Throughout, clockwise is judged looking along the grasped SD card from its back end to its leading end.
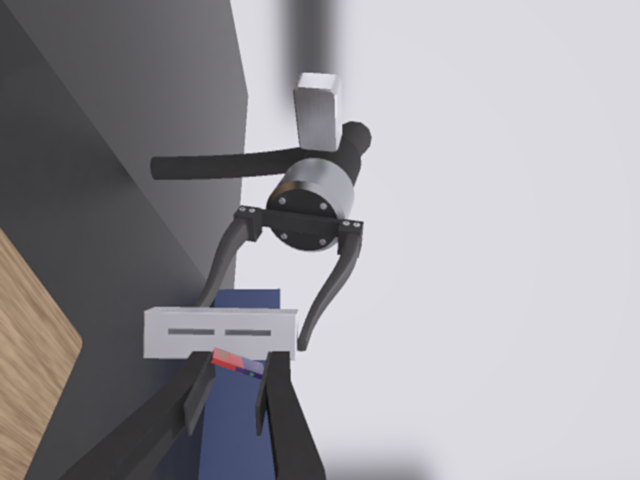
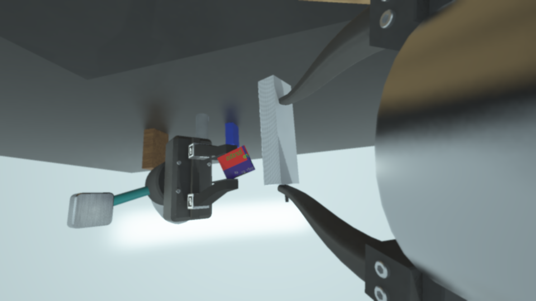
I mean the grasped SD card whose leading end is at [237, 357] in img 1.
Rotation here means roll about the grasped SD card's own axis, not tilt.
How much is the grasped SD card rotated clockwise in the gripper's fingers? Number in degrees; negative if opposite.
21
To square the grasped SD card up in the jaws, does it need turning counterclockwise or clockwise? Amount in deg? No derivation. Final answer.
Counterclockwise, 21°
